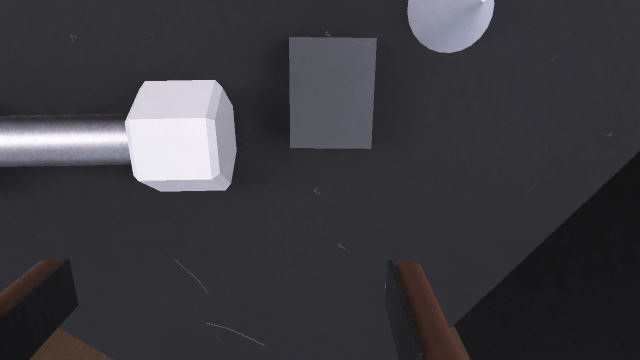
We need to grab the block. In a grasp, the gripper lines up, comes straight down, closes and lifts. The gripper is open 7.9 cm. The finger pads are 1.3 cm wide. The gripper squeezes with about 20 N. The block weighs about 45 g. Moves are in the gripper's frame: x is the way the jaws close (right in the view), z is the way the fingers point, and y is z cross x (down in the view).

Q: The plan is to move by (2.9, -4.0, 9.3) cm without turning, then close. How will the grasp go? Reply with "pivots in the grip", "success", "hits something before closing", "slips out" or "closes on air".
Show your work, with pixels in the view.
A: Open fingertips: (242, 84) and (425, 85)
Their height above the table: 3.3 cm
Way in: clear.
Between the pads: nothing. They close 0.6 cm short of it.
Answer: closes on air
